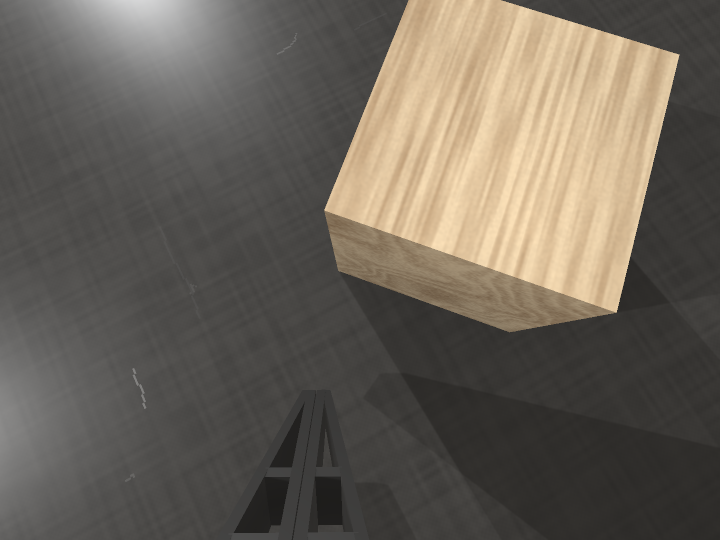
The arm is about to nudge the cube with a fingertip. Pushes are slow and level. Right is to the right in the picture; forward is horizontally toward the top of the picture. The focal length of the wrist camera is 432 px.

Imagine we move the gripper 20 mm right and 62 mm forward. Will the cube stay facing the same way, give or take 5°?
No.

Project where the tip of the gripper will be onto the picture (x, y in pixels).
[398, 158]

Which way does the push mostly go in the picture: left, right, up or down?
up

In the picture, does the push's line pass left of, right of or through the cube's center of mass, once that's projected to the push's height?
Left of it
